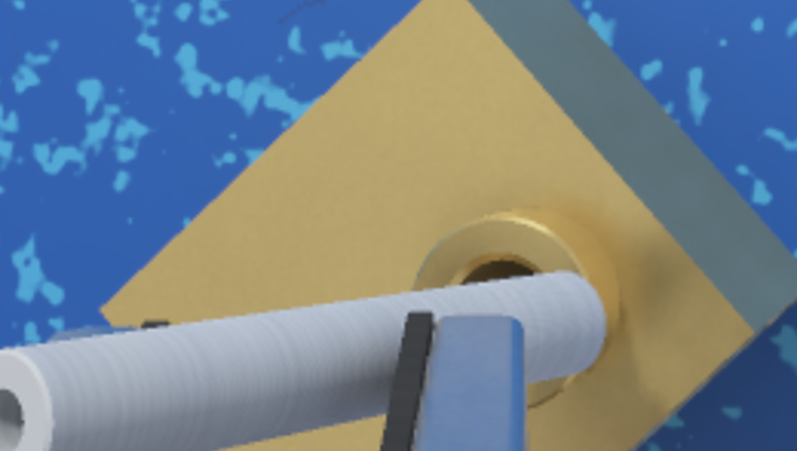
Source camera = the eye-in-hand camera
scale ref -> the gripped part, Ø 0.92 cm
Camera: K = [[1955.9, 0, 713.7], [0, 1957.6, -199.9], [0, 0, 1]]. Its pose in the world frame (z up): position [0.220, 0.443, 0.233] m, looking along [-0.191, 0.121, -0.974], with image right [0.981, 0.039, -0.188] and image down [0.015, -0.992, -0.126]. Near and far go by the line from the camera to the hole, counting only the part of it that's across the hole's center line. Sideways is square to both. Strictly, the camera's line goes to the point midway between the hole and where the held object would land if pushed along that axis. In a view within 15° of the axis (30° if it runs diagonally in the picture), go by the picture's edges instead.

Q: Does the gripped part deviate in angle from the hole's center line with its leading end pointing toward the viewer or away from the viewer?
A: toward
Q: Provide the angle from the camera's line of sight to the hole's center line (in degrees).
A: 18.4
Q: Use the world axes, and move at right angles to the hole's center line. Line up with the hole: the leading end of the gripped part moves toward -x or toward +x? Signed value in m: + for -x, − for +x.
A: 0.0077
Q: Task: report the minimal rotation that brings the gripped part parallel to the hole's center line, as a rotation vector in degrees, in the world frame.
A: [0, 22, 0]
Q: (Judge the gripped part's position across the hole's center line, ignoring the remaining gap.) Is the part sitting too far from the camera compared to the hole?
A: No
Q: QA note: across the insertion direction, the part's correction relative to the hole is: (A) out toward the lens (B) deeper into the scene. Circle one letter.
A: B
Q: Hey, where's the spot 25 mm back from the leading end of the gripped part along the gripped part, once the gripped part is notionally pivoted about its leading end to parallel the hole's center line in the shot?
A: (482, 365)
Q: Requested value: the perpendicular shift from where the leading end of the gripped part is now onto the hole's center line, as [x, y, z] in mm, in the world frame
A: [-7.7, -0.4, 0.0]
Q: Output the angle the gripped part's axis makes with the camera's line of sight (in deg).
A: 37.2
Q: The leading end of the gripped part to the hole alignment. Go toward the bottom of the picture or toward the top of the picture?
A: up
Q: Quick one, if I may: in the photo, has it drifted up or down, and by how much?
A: Down, 3.2 mm
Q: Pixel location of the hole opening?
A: (500, 314)
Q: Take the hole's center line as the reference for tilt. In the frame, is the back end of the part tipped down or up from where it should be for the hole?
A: up
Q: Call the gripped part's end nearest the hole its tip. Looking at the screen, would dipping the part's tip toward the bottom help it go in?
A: No
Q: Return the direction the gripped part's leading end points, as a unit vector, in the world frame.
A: [0.37, 0.00, -0.93]
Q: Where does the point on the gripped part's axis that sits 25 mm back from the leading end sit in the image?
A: (380, 355)
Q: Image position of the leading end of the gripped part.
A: (564, 322)
